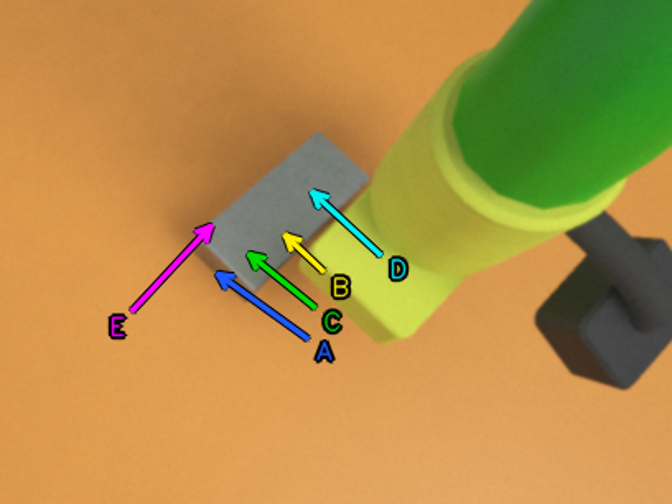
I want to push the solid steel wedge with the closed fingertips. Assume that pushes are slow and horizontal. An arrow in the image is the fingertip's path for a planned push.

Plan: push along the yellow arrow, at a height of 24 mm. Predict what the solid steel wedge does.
It slides along with almost no turn.
